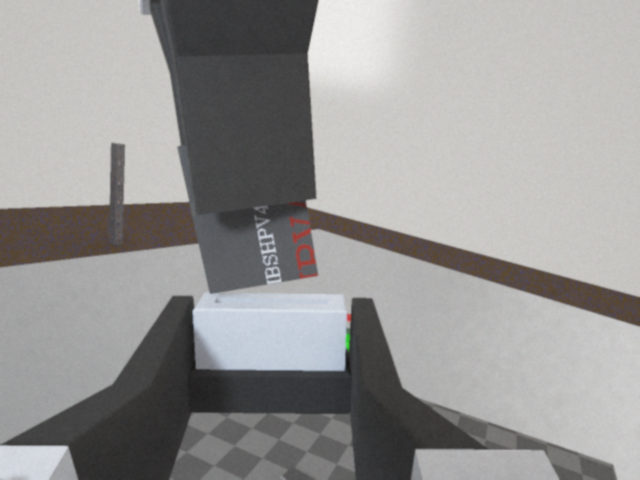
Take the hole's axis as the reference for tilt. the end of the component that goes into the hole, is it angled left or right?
right
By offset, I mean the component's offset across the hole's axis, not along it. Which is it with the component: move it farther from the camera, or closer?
Move it closer to the camera, 2 mm.
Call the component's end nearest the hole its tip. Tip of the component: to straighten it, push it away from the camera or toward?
Away
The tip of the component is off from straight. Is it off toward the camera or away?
toward
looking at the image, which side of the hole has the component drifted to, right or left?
left
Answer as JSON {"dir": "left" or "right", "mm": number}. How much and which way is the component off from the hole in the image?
{"dir": "left", "mm": 2}
